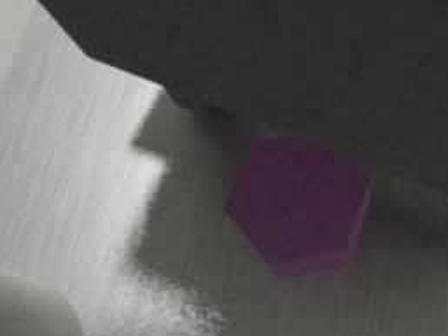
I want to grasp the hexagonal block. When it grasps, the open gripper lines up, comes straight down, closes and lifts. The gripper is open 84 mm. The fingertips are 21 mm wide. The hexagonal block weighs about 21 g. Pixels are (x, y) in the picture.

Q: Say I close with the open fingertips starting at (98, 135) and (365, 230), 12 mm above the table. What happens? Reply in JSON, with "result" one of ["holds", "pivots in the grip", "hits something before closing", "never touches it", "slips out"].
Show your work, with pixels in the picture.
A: Way in: clear.
The fingers overlap it by 11 mm from their tips.
Width at the pads: 33 mm
Once gripped, the pads press on it head-on.
Weight: about 21 g
Center of mass: (301, 205), 1 mm horizontally from the middle of where it's gripped
The pads can hold that.
Answer: {"result": "holds"}
